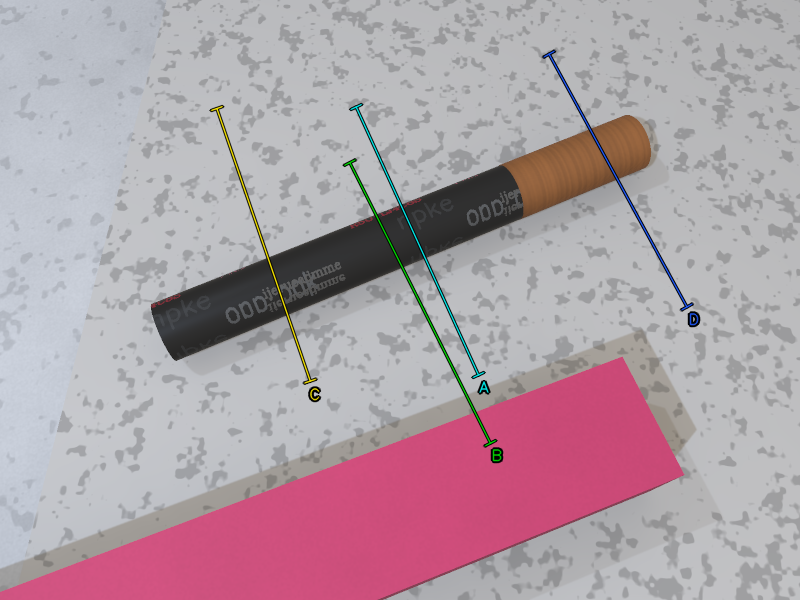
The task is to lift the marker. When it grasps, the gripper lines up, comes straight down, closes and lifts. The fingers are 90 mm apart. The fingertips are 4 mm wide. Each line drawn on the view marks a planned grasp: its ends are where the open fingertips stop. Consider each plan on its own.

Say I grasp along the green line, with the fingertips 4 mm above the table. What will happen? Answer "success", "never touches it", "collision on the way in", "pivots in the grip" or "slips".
collision on the way in

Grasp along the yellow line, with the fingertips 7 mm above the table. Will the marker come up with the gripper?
Yes.
